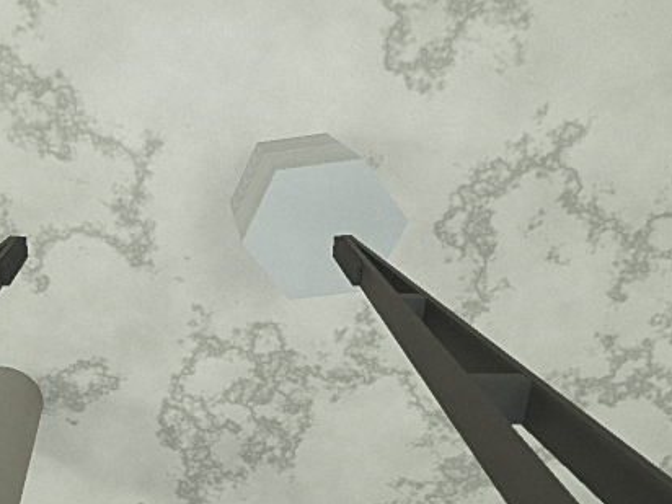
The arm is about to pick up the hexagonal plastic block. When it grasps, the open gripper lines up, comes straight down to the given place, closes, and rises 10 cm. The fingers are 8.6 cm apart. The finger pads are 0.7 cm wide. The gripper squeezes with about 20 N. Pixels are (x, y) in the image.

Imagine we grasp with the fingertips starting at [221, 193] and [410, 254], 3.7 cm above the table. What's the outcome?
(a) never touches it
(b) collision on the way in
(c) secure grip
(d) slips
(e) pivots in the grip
c
